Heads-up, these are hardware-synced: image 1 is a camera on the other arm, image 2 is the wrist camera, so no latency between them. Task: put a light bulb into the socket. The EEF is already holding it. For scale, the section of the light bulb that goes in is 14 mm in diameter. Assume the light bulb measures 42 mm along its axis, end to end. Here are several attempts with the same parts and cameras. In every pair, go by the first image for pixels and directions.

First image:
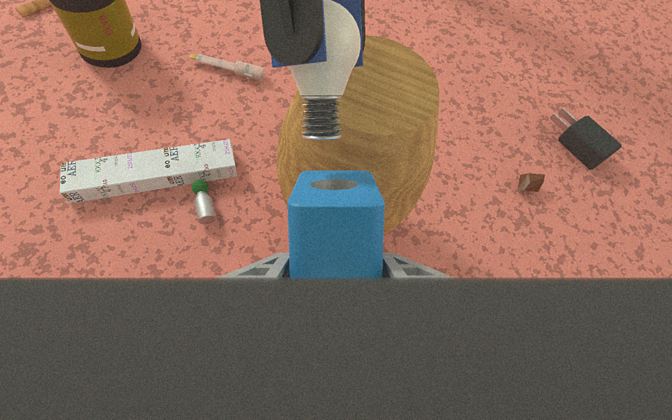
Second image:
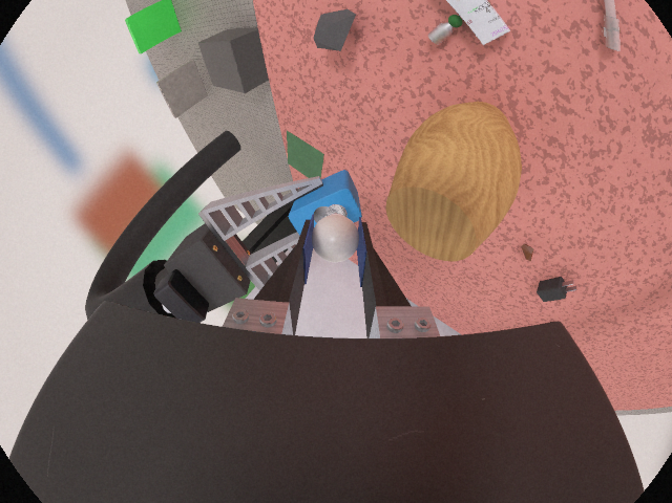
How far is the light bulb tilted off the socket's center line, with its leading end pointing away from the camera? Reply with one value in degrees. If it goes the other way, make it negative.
0.0

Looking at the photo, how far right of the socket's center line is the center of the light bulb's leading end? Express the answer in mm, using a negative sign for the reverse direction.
-4

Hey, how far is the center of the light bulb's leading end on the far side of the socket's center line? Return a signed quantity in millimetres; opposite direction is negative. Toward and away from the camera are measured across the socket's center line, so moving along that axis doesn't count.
+12
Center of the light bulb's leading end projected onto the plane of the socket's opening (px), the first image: (322, 176)

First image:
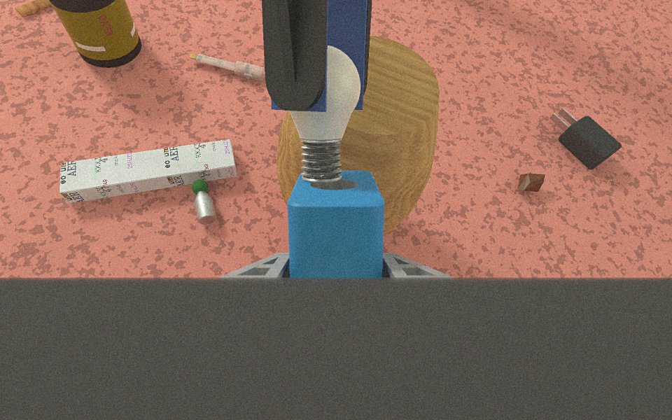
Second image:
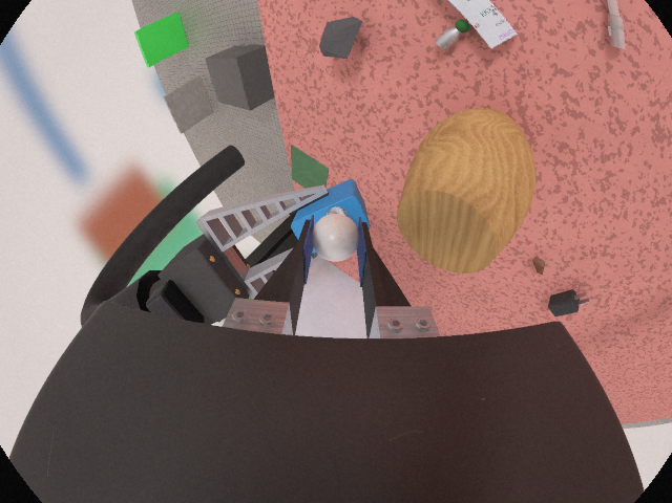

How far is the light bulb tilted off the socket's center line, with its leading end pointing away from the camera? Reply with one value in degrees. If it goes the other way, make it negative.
0.0

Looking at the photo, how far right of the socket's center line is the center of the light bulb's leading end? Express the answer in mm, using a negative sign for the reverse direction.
-4

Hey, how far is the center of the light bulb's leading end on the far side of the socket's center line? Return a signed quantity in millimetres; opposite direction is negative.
+8
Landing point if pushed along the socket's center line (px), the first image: (321, 179)

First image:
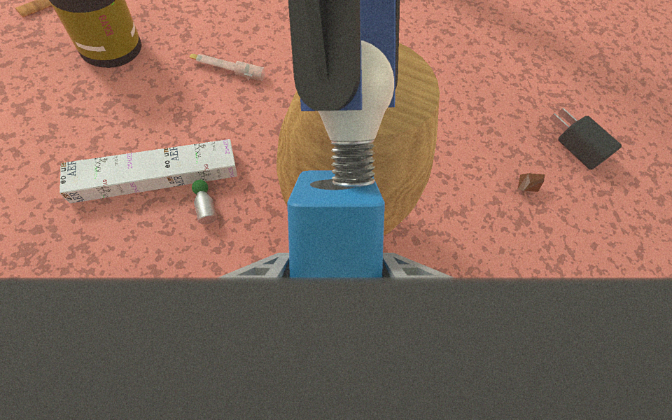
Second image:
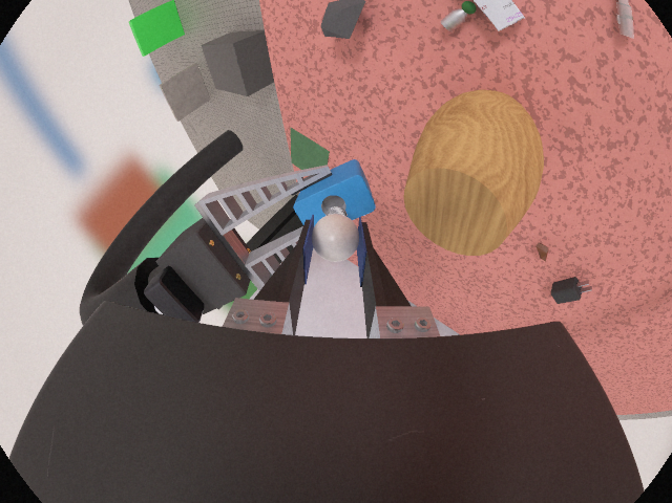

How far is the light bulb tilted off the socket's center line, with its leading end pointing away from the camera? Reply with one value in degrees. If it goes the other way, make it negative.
-1.1

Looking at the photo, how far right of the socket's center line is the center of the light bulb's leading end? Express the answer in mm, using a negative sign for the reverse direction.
+6

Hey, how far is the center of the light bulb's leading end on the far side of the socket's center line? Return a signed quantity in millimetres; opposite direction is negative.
-1
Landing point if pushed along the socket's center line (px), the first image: (353, 184)
